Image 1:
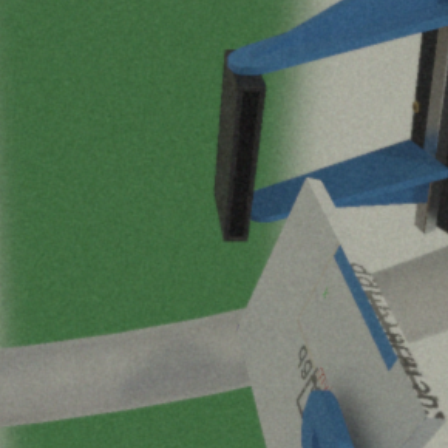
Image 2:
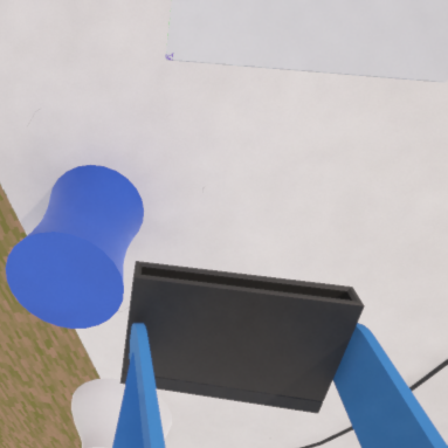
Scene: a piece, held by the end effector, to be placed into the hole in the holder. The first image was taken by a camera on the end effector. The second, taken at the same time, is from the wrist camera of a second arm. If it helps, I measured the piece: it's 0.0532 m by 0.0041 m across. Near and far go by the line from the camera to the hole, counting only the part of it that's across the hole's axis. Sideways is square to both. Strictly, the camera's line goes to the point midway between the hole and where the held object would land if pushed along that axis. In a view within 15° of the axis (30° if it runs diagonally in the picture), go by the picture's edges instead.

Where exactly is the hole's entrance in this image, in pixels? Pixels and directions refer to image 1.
(243, 171)
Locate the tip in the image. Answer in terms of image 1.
(274, 260)
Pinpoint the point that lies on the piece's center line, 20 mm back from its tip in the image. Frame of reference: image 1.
(290, 304)
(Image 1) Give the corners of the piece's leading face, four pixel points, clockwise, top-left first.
(306, 177), (320, 180), (249, 329), (236, 327)
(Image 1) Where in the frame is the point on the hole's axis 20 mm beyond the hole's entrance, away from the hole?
(251, 199)
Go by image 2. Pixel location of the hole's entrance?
(243, 281)
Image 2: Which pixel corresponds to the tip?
(293, 68)
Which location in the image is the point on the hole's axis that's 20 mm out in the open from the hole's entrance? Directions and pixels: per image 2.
(261, 211)
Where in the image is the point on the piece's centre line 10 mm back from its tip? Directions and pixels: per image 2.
(306, 13)
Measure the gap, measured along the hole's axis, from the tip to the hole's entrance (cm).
5.2
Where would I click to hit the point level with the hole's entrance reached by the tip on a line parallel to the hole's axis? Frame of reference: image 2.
(237, 284)
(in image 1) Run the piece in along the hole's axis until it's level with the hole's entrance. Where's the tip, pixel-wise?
(249, 175)
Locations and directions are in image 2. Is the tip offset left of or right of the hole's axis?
left
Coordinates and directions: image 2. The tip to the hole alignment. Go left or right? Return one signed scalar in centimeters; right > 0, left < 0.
0.1
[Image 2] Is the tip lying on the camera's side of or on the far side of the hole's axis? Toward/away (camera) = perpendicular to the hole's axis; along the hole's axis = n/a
camera's side
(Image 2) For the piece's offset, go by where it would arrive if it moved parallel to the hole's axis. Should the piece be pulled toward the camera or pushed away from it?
pushed
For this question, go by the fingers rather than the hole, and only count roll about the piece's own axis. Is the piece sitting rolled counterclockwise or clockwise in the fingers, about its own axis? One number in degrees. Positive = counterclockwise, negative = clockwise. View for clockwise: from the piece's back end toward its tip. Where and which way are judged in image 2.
-12
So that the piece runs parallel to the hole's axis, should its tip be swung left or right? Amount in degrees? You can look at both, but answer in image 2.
1° left
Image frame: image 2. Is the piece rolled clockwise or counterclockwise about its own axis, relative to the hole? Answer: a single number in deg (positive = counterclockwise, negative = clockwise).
-14
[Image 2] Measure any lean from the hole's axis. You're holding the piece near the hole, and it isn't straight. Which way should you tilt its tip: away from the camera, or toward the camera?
toward
